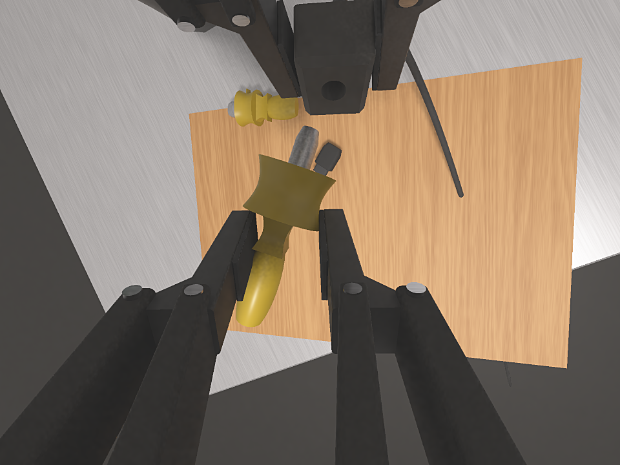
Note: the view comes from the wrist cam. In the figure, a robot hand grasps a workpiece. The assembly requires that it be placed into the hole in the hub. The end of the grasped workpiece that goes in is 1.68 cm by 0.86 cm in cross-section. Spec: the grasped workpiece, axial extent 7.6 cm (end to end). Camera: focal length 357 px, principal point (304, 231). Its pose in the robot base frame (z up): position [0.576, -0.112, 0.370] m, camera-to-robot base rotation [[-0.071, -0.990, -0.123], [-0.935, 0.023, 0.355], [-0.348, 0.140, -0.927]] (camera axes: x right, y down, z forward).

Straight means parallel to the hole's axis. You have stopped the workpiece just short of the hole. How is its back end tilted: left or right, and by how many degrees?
Left, 20°

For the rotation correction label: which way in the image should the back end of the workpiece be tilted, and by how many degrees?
Right, 20°

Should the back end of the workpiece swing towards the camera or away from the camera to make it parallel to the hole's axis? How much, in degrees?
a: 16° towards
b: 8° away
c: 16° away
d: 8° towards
d

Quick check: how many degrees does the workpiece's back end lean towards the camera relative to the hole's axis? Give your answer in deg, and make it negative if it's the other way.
-8

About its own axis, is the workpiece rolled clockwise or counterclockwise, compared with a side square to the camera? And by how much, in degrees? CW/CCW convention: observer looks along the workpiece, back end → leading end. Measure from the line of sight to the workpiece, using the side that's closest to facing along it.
Counterclockwise, 5°

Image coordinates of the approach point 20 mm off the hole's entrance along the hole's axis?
(334, 144)

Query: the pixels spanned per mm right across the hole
2.7

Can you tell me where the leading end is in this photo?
(310, 129)

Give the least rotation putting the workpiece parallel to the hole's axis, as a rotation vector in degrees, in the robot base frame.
[3, 1, 21]

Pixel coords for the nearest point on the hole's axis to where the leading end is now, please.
(334, 129)

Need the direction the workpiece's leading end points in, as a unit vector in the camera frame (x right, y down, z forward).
[0.32, -0.94, -0.11]

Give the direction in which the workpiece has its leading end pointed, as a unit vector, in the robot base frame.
[0.92, -0.36, -0.14]

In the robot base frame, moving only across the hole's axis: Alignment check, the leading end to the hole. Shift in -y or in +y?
-y

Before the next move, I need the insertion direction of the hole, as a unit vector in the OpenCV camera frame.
[-0.01, -1.00, 0.03]

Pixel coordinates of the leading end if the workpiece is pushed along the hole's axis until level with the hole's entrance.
(310, 91)

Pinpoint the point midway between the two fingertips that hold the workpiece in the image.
(287, 226)

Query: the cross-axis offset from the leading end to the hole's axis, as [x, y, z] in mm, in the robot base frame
[-0.5, -8.1, -2.8]

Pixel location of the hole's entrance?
(333, 91)

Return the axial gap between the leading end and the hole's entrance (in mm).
14.2 mm
